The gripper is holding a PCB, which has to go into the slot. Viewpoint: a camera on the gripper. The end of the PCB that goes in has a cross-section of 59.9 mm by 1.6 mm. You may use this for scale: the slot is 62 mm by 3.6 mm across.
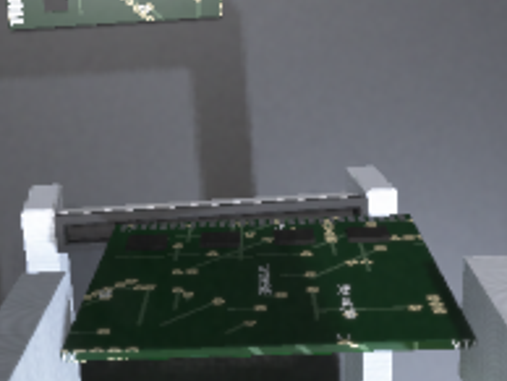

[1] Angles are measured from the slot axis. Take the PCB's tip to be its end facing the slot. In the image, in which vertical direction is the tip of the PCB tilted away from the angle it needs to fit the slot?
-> Up
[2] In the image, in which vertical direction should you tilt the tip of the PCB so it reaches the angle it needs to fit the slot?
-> Down
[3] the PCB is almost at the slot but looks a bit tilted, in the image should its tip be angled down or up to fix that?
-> its tip should be angled down.
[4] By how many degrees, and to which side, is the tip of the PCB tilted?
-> 6.2° to the right
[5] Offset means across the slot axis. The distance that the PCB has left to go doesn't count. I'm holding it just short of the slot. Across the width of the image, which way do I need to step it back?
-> To the left.
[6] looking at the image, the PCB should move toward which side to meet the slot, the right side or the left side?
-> the left side
